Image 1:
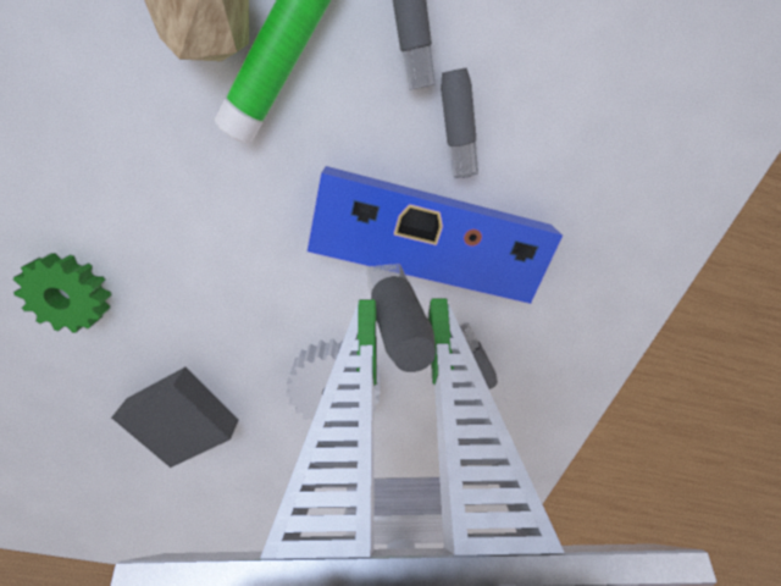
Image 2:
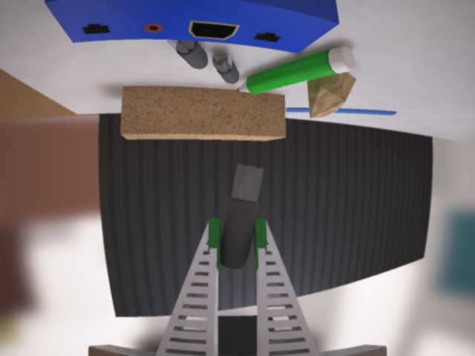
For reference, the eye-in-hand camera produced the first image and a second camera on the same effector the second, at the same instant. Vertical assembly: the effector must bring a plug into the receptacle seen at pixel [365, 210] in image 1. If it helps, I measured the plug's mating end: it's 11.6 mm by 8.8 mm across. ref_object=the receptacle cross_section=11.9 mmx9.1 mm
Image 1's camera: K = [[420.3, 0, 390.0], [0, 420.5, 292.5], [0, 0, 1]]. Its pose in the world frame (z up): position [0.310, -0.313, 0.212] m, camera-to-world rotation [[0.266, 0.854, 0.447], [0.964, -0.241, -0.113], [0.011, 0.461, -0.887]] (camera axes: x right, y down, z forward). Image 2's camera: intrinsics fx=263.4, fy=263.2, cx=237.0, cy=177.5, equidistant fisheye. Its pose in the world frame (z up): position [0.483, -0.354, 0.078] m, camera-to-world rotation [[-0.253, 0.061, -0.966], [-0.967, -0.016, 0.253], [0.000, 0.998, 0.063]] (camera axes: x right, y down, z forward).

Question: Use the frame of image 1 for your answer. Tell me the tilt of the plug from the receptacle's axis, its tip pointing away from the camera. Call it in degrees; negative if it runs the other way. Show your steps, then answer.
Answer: Tip at (383, 273)
30 mm back along its center line: (401, 321)
If it were straight, that would be at (382, 317)
The difference has a component of 3.2 px away from the camera
At about 3.02 px/mm, that's 3.2 / 3.02 = 1.1 mm
Its back end leans asin(1.1 / 30) = 2° that way, so its tip points towards the camera
So: -2
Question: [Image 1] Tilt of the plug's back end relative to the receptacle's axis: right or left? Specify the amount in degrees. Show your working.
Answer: Tip at (383, 273)
30 mm back along its center line: (401, 321)
If it were straight, that would be at (382, 317)
The difference has a component of 19.3 px right
At about 3.5 px/mm, that's 19.3 / 3.5 = 5.5 mm
Its back end leans asin(5.5 / 30) = 11° that way, so its tip points left
So: right, 11 deg
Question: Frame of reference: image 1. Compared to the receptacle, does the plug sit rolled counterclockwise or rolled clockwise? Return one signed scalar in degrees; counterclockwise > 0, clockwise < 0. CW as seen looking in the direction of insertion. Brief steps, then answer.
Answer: Across its tip, its midline runs from (366, 274) to (399, 271)
Matched to the receptacle, that would run from (367, 270) to (399, 275)
So it's rolled about 15° counterclockwise
So: 15
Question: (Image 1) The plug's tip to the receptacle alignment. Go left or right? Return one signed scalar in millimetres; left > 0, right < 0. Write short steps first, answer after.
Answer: Tip at (383, 273), receptacle at (365, 210)
Gap along the axis ≈ 63.5 mm
Pushed straight in, it lands at (383, 217)
Its miss has a component of 19.3 px right
Scale that way ≈ 2.09 px/mm
Offset = 19.3 / 2.09 = 9.2 mm
So: 9.2
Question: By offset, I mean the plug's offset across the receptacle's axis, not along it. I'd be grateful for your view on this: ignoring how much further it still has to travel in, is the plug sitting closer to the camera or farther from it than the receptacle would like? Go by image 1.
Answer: farther
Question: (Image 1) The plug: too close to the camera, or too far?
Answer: Too far
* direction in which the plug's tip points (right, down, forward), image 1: [-0.19, -0.50, 0.85]
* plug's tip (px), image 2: (250, 166)
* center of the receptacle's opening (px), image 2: (267, 37)
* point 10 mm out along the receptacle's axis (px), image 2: (267, 55)
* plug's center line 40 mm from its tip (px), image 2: (234, 253)
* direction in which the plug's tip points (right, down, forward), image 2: [0.18, -0.98, -0.01]
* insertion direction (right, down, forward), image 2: [0.00, -1.00, -0.06]
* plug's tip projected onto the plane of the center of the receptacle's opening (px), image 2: (249, 34)
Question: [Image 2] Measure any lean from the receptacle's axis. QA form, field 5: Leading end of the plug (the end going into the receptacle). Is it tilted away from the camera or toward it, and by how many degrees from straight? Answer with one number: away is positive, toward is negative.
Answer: 4°
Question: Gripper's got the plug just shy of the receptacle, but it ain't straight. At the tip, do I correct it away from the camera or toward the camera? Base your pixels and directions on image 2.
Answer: Toward
